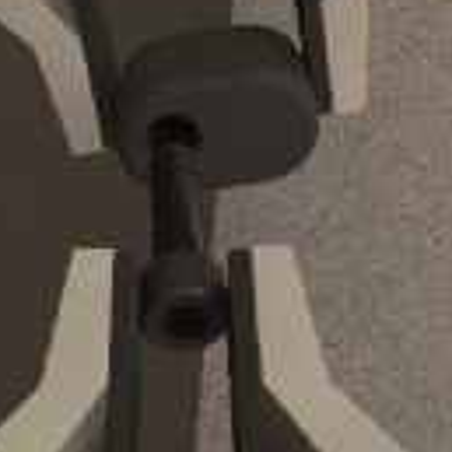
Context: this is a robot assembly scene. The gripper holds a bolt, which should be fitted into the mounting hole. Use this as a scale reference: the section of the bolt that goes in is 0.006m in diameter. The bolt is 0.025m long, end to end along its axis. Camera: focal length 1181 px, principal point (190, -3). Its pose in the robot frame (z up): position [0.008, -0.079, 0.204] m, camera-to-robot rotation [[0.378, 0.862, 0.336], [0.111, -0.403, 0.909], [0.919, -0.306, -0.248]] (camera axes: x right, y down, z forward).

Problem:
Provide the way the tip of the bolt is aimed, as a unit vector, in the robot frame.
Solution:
[-0.18, 0.98, -0.10]

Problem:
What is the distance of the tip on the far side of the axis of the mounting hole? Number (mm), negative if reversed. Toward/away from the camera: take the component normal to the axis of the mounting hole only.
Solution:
0

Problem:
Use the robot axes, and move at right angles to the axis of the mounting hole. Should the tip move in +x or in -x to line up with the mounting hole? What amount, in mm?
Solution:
0 mm

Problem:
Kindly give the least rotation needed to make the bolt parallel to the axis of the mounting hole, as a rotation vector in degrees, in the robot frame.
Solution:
[-3, -2, -10]

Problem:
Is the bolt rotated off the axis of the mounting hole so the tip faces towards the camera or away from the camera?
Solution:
Towards

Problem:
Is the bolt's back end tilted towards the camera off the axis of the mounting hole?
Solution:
No

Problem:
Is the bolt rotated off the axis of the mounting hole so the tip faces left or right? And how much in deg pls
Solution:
Left, 1°

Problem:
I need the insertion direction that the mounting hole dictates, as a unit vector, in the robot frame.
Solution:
[0.00, 0.99, -0.15]

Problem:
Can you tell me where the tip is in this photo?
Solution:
(174, 163)

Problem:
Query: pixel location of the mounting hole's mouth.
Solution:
(173, 139)

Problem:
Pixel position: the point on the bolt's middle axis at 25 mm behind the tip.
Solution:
(184, 320)

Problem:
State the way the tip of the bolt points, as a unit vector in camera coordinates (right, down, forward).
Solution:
[-0.05, -0.52, 0.85]

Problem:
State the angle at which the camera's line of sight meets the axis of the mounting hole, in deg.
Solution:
28°

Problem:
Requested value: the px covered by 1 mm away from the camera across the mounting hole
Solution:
7.2

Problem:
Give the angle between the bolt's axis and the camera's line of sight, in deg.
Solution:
39°

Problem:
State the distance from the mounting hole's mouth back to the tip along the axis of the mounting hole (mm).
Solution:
6 mm

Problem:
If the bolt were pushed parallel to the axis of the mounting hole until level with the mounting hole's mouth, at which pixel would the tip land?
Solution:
(173, 140)

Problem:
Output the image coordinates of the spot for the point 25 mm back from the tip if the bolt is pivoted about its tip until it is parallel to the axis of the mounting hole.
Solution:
(177, 285)
